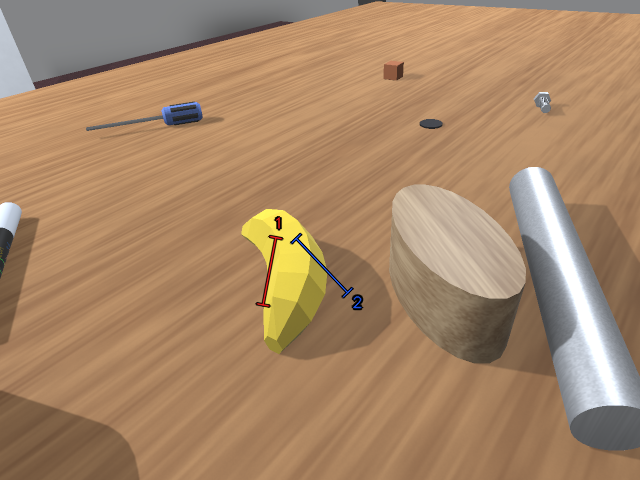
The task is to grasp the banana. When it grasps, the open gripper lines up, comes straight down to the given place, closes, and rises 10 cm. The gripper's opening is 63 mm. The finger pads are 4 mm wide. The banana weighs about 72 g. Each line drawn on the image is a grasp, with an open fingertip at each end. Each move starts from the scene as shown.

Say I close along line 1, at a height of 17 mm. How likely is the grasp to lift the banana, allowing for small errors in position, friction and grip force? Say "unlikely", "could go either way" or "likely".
unlikely

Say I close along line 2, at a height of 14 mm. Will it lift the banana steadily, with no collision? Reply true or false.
false
